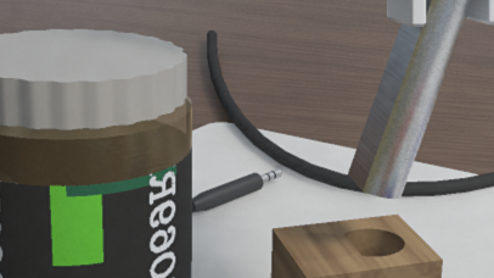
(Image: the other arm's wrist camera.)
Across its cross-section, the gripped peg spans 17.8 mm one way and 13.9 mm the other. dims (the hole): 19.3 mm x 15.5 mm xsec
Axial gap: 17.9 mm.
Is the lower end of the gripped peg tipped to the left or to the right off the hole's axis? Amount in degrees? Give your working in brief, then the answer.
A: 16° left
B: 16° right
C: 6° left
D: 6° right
Lower end at (371, 186)
50 mm back along its center line: (431, 20)
If it were straight, that would be at (381, 12)
The difference has a component of 50.7 px to the right
At about 3.69 px/mm, that's 50.7 / 3.69 = 13.7 mm
Its rear end leans asin(13.7 / 50) = 16° that way, so its lower end points to the left
Answer: A
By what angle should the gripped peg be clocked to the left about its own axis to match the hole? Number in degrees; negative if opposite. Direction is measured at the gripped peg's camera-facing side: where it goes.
-3
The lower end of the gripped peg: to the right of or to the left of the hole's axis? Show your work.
Lower end at (371, 186), hole at (371, 242)
Gap along the axis ≈ 17.9 mm
Pushed straight in, it lands at (367, 243)
Its miss has a component of 3.6 px to the left
Scale that way ≈ 3.49 px/mm
Offset = 3.6 / 3.49 = 1.0 mm
Answer: Left
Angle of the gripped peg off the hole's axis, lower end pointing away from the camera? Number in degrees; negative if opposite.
-6
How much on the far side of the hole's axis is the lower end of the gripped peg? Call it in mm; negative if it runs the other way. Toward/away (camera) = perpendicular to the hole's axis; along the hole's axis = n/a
-1.1
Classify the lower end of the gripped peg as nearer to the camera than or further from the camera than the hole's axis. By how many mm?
Nearer, 1.1 mm
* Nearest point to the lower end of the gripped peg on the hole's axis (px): (375, 184)
